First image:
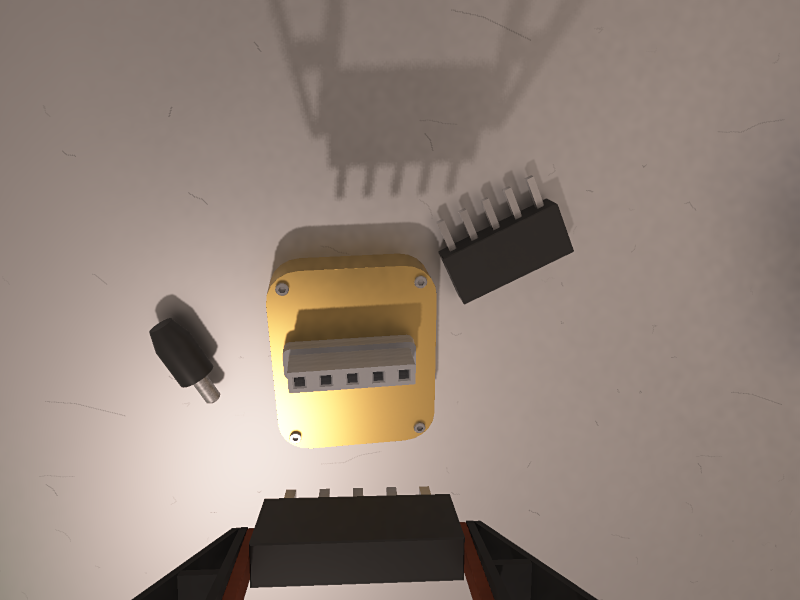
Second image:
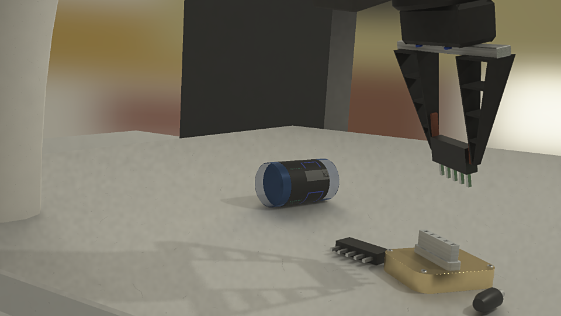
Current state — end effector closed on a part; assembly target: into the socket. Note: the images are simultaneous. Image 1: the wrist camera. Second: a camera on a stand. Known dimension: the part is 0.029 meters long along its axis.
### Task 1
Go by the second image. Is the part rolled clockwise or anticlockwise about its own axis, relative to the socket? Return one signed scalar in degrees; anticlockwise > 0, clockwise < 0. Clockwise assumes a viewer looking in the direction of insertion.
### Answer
-2.3
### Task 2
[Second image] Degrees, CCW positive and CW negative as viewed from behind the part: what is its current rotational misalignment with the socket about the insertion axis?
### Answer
-2.3°
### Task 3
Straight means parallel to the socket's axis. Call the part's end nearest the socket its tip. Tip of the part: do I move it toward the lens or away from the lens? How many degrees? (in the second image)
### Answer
Toward the lens, 11.4°
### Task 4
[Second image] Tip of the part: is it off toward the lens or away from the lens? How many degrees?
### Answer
Away from the lens, 11.4°
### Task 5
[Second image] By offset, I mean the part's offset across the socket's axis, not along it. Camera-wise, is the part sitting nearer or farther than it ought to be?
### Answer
farther
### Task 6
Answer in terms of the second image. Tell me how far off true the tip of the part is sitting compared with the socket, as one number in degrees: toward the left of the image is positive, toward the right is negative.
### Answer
-9.5°
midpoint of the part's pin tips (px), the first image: [358, 492]
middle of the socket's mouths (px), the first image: [352, 378]
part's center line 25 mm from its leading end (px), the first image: [358, 551]
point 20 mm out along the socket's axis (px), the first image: [356, 414]
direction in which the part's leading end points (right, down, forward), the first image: [-0.07, -0.13, 0.99]
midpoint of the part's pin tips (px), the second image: [455, 180]
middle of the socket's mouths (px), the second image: [438, 237]
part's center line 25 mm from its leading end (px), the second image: [452, 146]
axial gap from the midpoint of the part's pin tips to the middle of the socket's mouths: 41.7 mm
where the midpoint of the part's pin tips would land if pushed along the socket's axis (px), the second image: [448, 237]
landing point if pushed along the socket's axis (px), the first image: [349, 401]
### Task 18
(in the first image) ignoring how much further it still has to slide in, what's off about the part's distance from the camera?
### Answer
it's too far
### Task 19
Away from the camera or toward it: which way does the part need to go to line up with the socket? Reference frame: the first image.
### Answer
toward
